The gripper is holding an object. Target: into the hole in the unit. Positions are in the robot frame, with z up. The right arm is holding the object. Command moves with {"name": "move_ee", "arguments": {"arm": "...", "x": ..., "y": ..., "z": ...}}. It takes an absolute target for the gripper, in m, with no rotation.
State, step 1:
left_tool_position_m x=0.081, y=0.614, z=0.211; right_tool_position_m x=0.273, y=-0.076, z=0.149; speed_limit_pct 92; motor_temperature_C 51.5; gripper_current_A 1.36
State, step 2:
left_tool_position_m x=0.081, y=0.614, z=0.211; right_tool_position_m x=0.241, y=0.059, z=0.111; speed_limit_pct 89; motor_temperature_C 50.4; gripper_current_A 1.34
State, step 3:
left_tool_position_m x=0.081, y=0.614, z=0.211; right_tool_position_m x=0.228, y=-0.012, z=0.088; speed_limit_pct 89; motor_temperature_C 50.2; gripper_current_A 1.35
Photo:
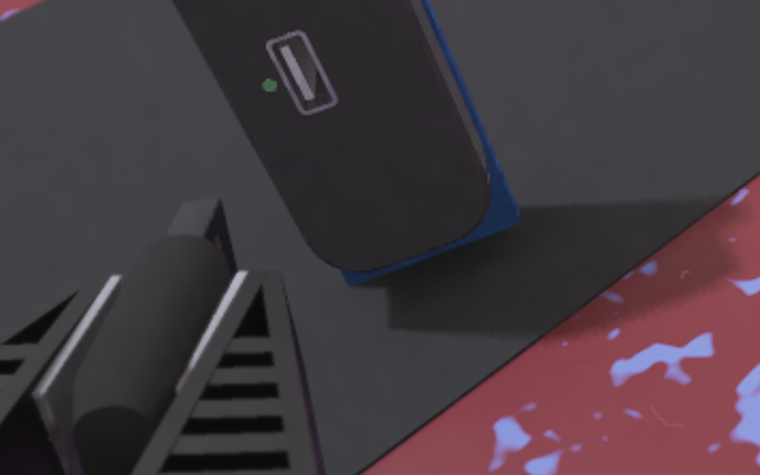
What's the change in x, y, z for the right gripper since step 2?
x=-0.013, y=-0.071, z=-0.023
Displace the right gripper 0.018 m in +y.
{"name": "move_ee", "arguments": {"arm": "right", "x": 0.228, "y": 0.006, "z": 0.088}}
